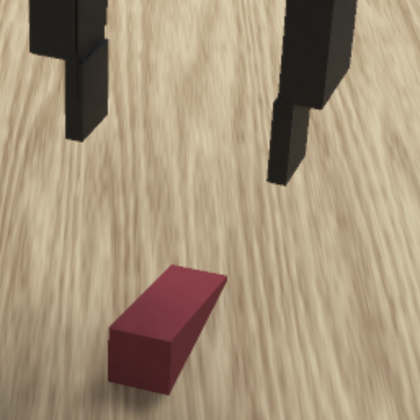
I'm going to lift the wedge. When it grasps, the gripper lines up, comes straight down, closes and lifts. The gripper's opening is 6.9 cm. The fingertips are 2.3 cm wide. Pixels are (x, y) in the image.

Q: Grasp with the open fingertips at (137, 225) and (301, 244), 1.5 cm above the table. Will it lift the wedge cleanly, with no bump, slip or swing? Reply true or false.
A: false
